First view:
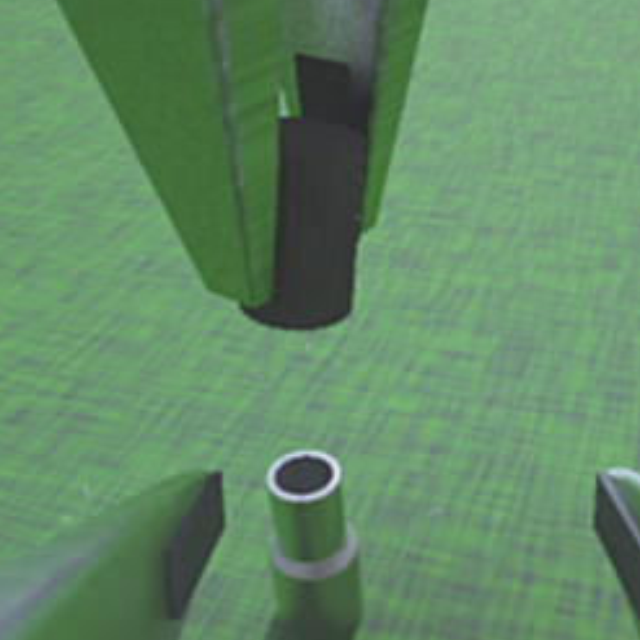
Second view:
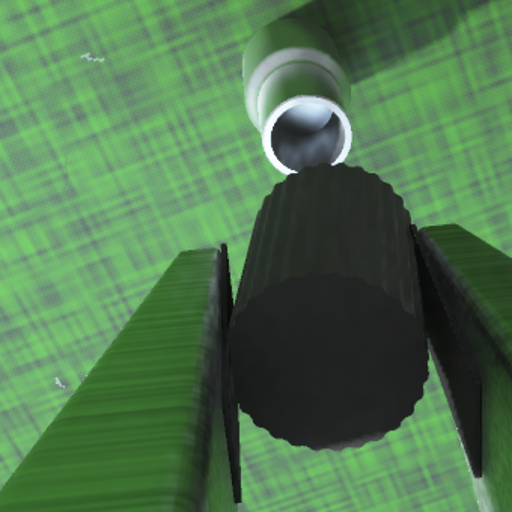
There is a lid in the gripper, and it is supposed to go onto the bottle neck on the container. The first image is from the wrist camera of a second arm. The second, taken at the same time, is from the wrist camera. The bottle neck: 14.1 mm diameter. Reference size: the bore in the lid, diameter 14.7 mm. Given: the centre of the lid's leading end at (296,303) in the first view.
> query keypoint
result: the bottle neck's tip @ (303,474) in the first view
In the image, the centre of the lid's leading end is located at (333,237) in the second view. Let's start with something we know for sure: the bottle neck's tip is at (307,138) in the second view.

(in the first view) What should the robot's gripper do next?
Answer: Swing the lid's tail end 8 degrees left and 3 degrees towards the camera, pivoting on its leading end. Move the lid 2.4 mm left and 2.0 mm away from the camera. Then push it straight on.
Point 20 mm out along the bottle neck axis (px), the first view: (292,390)
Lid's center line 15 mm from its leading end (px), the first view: (298,215)
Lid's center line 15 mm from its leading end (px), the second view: (329,299)
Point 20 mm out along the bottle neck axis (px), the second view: (320,193)
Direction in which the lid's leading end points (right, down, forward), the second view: [0.08, -0.34, 0.94]
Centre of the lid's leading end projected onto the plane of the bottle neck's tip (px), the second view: (305,119)
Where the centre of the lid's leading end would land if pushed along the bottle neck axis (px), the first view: (317,480)

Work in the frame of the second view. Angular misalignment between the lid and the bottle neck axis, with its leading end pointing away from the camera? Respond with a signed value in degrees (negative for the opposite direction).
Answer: 4

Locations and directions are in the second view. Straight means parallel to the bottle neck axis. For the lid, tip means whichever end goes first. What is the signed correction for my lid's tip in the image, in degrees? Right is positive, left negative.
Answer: -7°

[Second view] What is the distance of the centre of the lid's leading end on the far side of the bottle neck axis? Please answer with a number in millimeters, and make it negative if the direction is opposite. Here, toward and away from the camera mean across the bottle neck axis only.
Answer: -3.1
